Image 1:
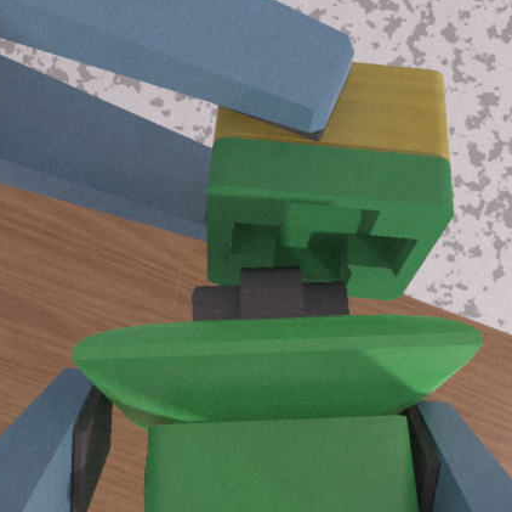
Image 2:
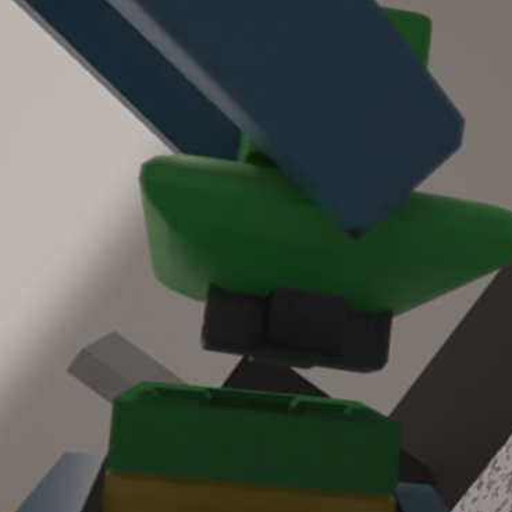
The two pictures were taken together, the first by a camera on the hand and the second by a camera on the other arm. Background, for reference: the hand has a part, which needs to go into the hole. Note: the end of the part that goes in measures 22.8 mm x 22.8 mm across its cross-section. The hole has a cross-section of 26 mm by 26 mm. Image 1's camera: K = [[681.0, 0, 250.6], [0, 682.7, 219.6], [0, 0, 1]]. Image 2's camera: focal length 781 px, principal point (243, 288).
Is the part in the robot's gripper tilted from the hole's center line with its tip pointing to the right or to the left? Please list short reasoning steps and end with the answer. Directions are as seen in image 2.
Tip at (289, 359)
20 mm back along its center line: (308, 207)
If it were straight, that would be at (303, 202)
The difference has a component of 6.2 px to the right
At about 7.79 px/mm, that's 6.2 / 7.79 = 0.8 mm
Its rear end leans asin(0.8 / 20) = 2° that way, so its tip points to the left
So: left
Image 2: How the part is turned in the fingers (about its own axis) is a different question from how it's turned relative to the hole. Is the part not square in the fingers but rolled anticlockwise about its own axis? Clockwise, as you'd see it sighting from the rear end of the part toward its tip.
yes
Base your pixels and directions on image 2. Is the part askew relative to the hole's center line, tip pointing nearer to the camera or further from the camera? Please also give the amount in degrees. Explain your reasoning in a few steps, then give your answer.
Tip at (289, 359)
20 mm back along its center line: (308, 207)
If it were straight, that would be at (303, 202)
The difference has a component of 3.2 px further from the camera
At about 1.33 px/mm, that's 3.2 / 1.33 = 2.4 mm
Its rear end leans asin(2.4 / 20) = 7° that way, so its tip points nearer to the camera
So: 7° nearer
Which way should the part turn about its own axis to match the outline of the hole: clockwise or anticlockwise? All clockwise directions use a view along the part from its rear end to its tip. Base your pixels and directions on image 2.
clockwise
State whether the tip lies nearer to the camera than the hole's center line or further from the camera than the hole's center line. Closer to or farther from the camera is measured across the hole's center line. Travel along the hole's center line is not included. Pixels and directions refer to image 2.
nearer
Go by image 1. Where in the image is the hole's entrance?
(315, 251)
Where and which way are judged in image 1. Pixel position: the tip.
(268, 292)
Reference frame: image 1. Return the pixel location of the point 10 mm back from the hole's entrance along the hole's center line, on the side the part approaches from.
(313, 312)
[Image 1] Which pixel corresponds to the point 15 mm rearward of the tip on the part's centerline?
(273, 391)
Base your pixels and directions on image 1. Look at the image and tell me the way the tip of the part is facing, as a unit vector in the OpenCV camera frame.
[-0.04, -0.90, 0.43]
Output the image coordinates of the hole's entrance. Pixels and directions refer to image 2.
(253, 400)
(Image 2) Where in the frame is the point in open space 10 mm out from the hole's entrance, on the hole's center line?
(260, 325)
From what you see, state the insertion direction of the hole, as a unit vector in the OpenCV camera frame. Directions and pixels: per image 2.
[-0.09, 0.99, -0.06]
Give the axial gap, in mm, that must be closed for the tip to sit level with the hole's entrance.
6.0 mm
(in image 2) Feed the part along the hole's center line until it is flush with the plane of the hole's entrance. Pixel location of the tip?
(285, 407)
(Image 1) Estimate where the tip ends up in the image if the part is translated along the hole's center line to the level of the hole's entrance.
(271, 257)
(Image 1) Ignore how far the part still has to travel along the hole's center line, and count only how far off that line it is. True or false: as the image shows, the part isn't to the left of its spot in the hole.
False
